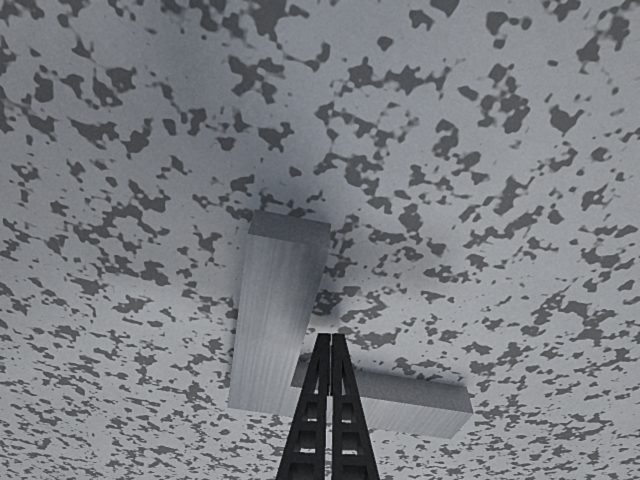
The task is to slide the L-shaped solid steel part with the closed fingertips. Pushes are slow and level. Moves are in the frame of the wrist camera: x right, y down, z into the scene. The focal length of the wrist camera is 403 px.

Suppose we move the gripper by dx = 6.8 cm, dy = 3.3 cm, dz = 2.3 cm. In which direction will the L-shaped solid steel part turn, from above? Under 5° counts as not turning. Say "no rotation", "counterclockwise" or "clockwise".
no rotation

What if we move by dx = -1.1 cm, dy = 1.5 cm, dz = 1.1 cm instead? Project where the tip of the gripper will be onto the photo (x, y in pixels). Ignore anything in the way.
[301, 374]
